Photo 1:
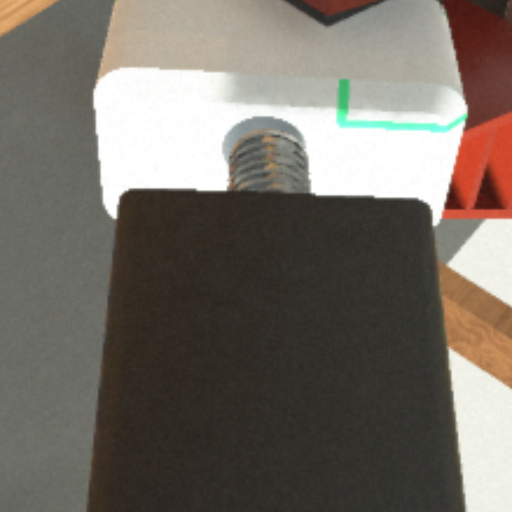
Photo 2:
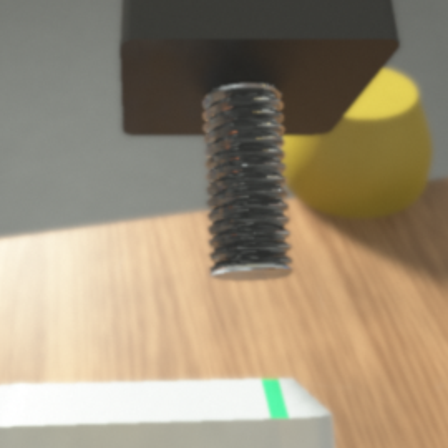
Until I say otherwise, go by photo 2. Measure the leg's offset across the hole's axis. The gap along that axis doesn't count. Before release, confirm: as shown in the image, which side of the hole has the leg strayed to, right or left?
Right

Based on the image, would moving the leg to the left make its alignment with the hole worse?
No
